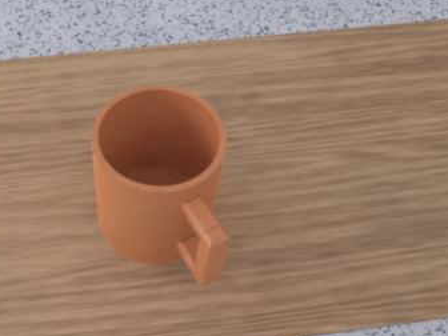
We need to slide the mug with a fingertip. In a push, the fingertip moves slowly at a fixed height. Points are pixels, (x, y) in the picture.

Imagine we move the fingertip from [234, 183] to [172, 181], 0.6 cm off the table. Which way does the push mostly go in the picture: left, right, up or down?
left

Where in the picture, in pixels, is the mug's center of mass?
[161, 190]

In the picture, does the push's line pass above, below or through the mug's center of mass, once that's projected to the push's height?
Above it

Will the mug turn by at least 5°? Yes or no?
Yes
